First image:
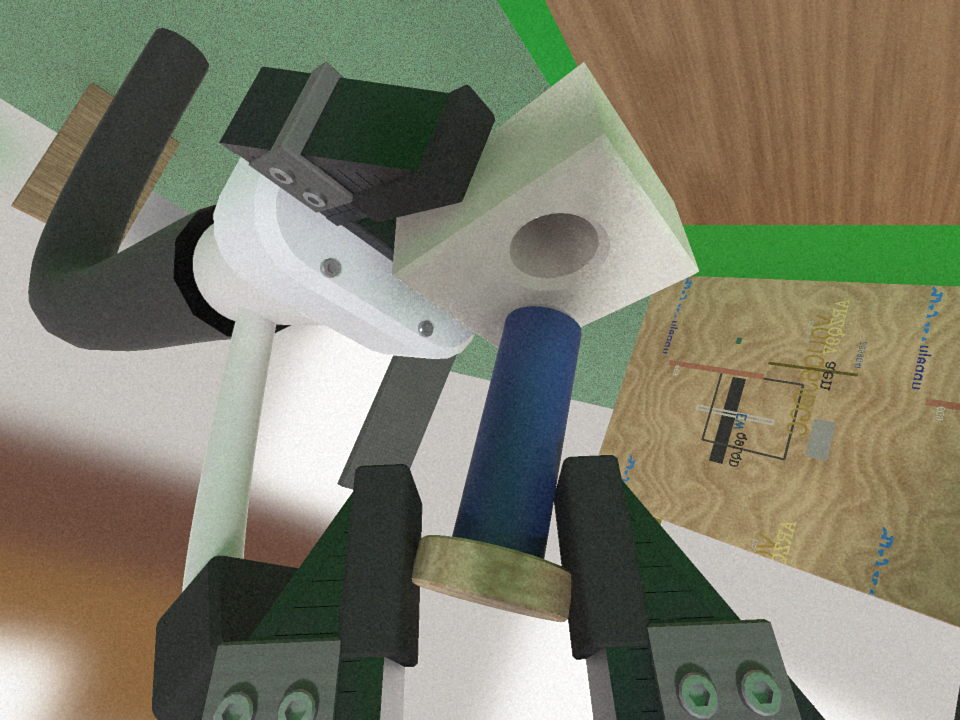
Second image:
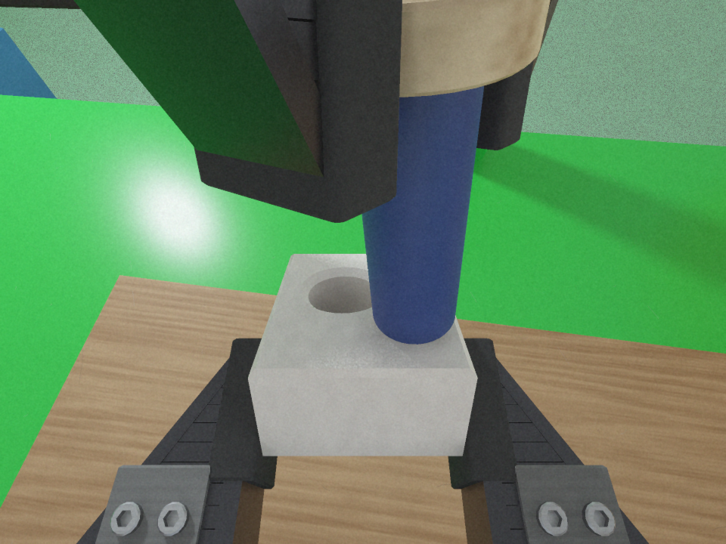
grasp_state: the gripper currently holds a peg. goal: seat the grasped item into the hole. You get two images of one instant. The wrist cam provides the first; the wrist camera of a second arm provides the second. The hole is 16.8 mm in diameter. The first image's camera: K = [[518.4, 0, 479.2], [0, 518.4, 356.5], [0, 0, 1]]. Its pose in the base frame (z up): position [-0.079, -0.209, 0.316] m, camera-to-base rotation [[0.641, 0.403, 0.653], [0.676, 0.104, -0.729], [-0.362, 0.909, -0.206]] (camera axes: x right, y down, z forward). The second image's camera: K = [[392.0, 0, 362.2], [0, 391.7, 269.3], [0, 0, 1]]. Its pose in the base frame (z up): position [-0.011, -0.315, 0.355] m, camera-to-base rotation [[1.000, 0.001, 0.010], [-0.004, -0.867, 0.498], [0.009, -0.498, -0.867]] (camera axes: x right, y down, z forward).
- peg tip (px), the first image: (542, 328)
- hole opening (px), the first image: (554, 254)
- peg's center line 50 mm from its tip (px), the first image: (492, 572)
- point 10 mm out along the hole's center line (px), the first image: (561, 295)
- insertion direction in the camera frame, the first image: [-0.04, -0.83, 0.56]
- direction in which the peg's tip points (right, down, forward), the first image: [0.23, -0.86, 0.45]
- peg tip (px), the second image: (413, 309)
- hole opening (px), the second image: (343, 287)
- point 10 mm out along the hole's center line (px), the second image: (342, 249)
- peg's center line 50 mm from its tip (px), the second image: (415, 27)
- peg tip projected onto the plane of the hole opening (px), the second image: (412, 320)
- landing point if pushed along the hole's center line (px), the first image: (541, 318)
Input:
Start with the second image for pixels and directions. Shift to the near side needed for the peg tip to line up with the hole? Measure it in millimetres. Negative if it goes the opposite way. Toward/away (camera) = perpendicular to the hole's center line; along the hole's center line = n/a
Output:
-12.1
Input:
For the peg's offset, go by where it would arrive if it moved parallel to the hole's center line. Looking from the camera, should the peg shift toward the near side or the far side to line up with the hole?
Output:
Far side
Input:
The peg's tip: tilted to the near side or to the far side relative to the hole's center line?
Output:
far side
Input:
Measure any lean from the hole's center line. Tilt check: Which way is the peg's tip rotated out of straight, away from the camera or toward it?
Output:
The tip is rotated 16° away from the camera.
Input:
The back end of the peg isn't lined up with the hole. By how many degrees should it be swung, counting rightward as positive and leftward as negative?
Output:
+4°
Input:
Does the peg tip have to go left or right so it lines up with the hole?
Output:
left
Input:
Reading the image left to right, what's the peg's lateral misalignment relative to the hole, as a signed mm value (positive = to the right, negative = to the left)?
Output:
+15.2 mm
